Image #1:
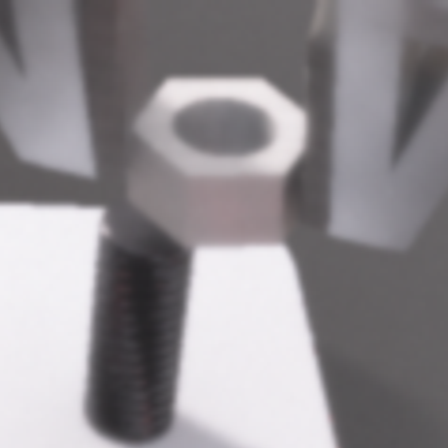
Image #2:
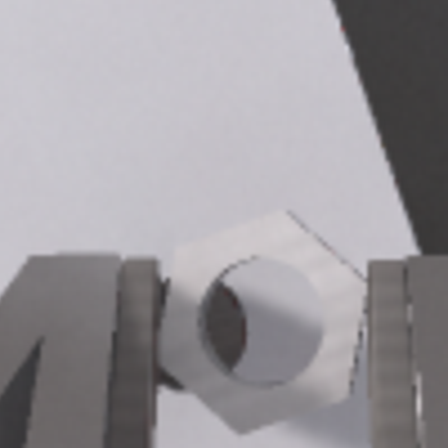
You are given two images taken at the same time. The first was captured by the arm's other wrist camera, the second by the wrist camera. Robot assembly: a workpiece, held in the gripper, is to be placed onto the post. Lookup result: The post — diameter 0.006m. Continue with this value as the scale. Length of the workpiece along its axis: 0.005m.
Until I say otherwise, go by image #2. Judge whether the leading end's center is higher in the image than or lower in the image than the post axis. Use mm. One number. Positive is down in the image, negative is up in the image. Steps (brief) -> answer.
Leading end at (268, 320), post at (188, 333)
Gap along the axis ≈ 2.2 mm
Pushed straight on, it lands at (268, 319)
Its miss has a component of 13.8 px up in the image
Scale that way ≈ 19.99 px/mm
Offset = 13.8 / 19.99 = 0.7 mm
Answer: -0.7
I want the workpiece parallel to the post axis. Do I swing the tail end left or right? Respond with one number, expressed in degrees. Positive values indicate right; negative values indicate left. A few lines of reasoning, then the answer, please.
Leading end at (268, 320)
10 mm back along its center line: (254, 324)
If it were straight, that would be at (268, 323)
The difference has a component of 13.9 px left
At about 21.02 px/mm, that's 13.9 / 21.02 = 0.7 mm
Its tail end leans asin(0.7 / 10) = 4° that way, so its leading end points right
Answer: +4
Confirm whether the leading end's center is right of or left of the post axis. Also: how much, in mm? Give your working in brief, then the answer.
Leading end at (268, 320), post at (188, 333)
Gap along the axis ≈ 2.2 mm
Pushed straight on, it lands at (268, 319)
Its miss has a component of 79.6 px right
Scale that way ≈ 19.64 px/mm
Offset = 79.6 / 19.64 = 4.1 mm
Answer: Right, 4.1 mm
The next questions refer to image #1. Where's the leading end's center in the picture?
(221, 202)
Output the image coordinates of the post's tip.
(148, 223)
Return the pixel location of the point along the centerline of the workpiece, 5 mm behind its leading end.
(225, 128)
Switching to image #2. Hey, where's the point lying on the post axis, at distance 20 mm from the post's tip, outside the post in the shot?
(179, 341)
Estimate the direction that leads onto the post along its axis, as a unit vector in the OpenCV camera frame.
[-0.01, 0.17, 0.99]
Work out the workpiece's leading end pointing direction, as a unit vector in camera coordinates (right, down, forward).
[0.06, 0.16, 0.98]
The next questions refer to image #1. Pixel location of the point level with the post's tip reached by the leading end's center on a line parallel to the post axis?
(217, 233)
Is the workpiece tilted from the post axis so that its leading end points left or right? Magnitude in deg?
Right, 4°
